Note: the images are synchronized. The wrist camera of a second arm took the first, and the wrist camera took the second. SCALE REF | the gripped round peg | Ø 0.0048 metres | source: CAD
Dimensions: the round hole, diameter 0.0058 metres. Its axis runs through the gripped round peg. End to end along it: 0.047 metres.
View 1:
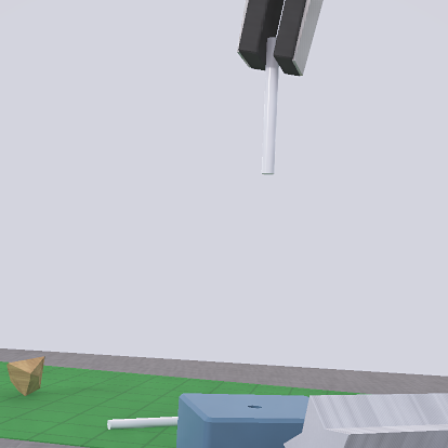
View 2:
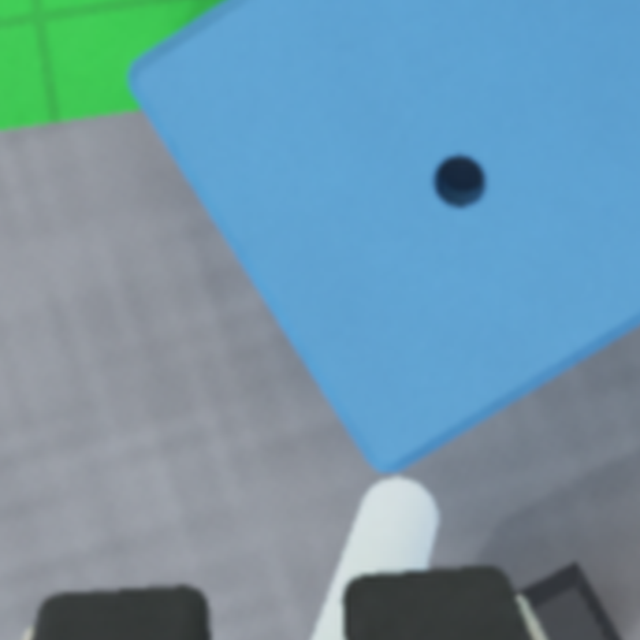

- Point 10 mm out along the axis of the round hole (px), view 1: [256, 382]
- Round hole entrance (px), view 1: [254, 406]
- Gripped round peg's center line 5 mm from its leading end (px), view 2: [390, 544]
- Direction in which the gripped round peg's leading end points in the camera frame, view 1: [-0.03, 0.99, 0.15]
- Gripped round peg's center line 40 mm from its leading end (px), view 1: [272, 60]
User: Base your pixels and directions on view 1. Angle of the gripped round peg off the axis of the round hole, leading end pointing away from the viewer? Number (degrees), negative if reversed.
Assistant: 0
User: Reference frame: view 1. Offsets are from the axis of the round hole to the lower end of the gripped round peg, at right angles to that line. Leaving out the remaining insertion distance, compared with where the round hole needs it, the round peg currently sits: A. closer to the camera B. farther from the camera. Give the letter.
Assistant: A
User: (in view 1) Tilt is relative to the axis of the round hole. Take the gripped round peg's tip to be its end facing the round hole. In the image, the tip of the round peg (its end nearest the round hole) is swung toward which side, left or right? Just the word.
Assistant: right
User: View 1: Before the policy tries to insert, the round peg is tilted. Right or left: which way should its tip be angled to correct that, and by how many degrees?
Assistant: Left, 2 degrees
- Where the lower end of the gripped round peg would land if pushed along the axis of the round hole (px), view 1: [251, 409]
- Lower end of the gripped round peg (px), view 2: [399, 516]
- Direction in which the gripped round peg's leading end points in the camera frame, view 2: [0.16, -0.02, 0.99]
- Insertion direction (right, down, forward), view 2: [0.13, -0.01, 0.99]
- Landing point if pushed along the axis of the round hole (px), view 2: [461, 236]
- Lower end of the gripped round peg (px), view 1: [267, 173]
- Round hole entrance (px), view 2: [459, 181]
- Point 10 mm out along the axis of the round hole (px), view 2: [455, 197]
